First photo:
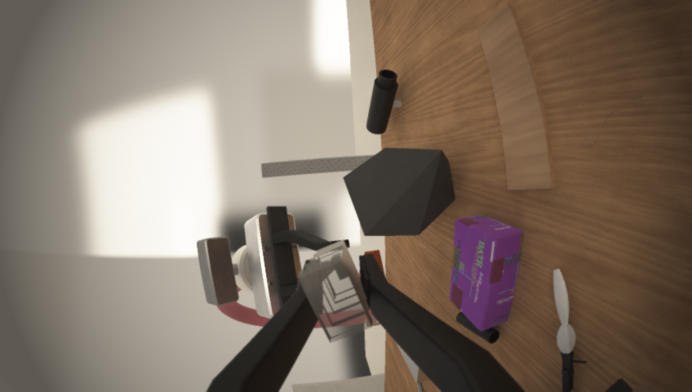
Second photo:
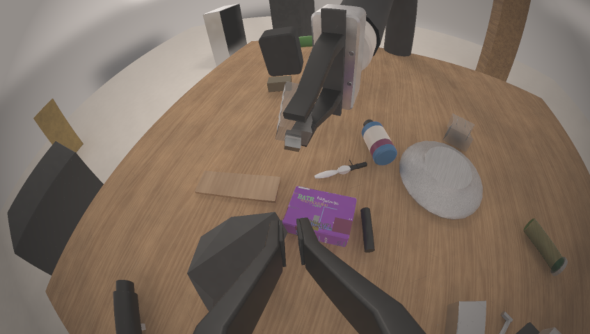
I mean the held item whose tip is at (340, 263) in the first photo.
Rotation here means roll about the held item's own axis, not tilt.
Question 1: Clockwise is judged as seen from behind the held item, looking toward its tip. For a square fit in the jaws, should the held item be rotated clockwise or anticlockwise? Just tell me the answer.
clockwise

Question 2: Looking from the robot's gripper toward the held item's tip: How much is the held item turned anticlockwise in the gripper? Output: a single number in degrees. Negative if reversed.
18

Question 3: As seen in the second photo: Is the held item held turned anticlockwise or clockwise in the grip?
clockwise

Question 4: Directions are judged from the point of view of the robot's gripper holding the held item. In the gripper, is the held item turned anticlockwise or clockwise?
anticlockwise
